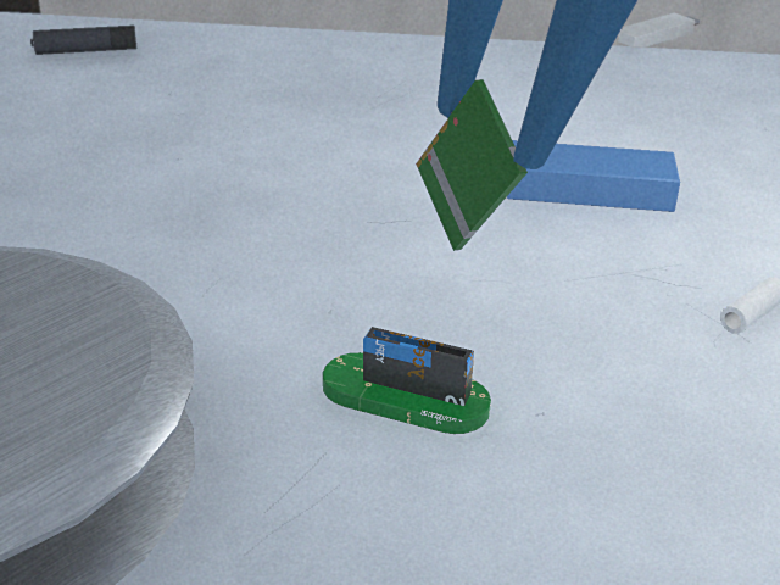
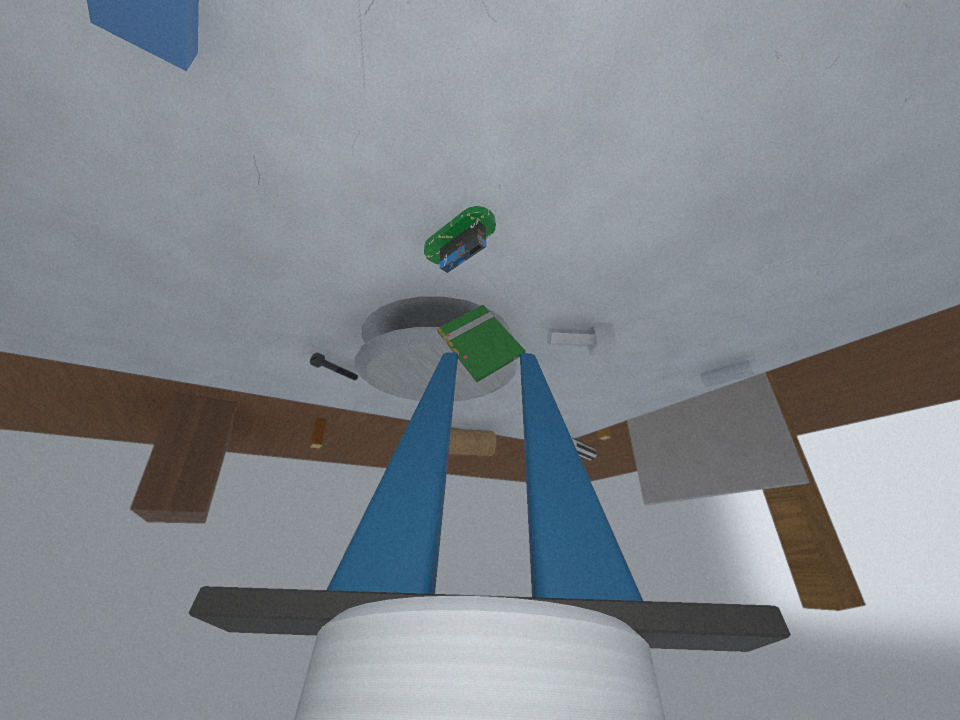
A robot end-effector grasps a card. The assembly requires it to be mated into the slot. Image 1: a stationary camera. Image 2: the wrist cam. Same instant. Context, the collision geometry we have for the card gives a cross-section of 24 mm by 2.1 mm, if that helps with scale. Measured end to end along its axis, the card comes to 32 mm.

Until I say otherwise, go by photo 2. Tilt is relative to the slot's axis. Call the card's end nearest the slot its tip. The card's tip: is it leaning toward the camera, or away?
away
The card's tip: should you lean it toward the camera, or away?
toward
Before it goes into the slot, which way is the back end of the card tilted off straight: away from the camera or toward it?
The back end is tilted 11° toward the camera.
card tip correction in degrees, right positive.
31
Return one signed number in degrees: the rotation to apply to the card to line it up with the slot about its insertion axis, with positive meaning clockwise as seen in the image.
-41
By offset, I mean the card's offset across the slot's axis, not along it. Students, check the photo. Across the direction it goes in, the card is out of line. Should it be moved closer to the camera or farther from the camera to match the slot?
Farther
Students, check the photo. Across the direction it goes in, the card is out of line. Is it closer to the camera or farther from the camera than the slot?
Closer
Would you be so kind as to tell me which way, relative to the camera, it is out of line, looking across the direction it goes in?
Toward the camera
